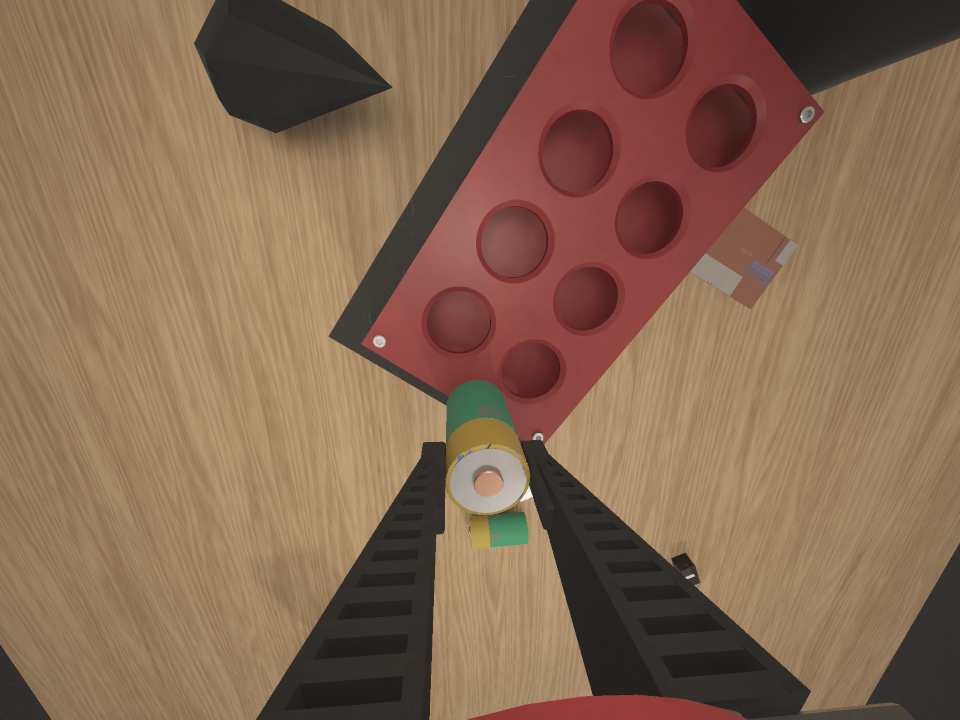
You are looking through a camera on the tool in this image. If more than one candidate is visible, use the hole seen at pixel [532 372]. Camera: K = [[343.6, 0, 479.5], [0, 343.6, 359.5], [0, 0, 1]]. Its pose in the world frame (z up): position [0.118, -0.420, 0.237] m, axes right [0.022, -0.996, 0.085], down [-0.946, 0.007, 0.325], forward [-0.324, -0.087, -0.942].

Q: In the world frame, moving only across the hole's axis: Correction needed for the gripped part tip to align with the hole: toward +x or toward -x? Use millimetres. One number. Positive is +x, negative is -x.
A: 15.1

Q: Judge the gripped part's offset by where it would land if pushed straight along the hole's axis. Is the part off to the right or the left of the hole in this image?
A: The left

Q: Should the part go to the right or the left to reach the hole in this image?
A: The right

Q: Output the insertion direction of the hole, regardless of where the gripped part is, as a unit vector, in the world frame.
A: [0.00, 0.00, -1.00]

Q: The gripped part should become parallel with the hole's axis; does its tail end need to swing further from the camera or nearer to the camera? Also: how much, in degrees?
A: 0°

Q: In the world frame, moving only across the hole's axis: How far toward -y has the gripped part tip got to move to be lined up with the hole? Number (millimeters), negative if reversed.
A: 24.4

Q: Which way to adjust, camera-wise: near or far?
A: Near.

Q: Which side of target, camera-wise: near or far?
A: Far.

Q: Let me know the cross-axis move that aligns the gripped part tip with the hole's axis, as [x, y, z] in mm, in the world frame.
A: [15.1, -24.4, 0.0]
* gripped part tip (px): (476, 407)
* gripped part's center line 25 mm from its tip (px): (481, 437)
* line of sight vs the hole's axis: 25°
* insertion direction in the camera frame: [-0.08, -0.32, 0.94]
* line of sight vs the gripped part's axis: 27°
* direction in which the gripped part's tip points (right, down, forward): [-0.08, -0.32, 0.94]
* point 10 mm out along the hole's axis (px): (537, 381)
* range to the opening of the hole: 15.2 cm
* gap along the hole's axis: 1.9 mm
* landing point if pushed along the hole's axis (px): (475, 405)
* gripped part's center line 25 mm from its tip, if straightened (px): (481, 437)
